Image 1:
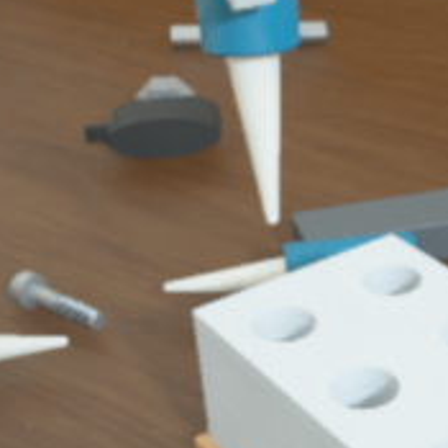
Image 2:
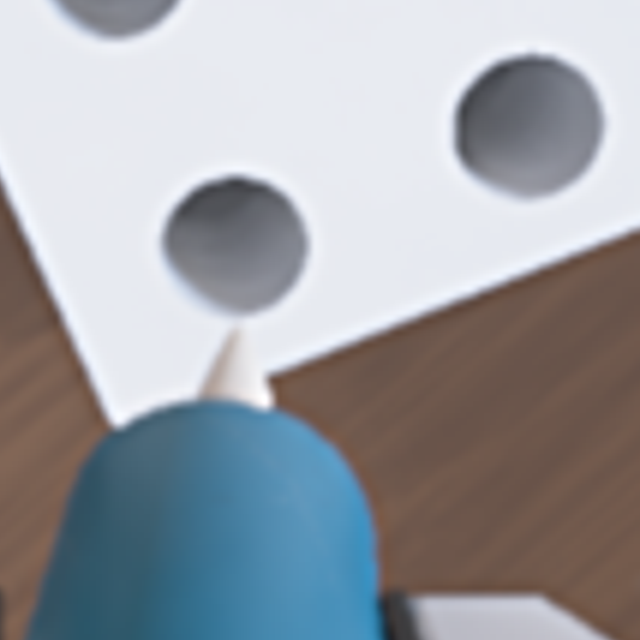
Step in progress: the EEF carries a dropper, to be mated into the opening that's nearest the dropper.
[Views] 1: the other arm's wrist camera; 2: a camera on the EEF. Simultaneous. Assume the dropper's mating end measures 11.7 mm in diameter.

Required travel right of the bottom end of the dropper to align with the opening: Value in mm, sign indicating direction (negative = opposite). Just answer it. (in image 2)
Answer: 2.2

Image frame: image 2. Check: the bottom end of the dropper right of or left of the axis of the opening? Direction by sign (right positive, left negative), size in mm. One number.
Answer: -2.2
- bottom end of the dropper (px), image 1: (272, 220)
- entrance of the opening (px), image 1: (284, 324)
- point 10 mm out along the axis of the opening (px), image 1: (281, 288)
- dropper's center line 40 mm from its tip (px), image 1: (251, 43)
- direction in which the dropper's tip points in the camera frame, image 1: [0.05, 0.92, 0.39]
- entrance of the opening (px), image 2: (234, 247)
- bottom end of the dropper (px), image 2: (238, 338)
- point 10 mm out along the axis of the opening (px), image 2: (244, 276)
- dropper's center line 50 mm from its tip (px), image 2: (207, 616)
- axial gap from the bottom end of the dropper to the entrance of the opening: 26.7 mm
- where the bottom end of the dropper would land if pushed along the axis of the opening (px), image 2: (213, 251)
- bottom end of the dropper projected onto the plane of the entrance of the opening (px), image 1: (281, 319)
